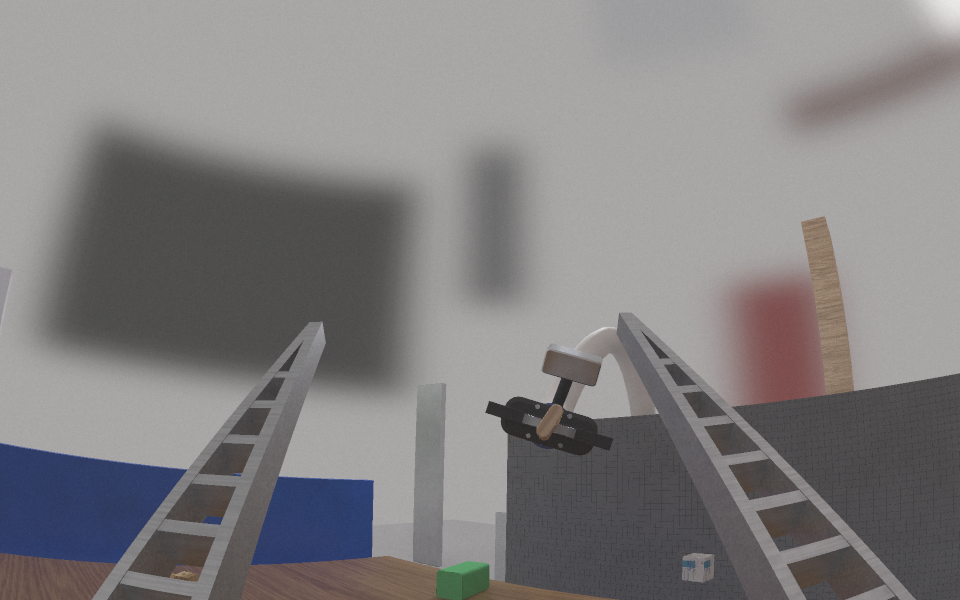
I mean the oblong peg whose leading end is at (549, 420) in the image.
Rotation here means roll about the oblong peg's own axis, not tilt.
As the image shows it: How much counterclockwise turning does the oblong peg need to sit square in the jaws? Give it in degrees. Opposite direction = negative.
17
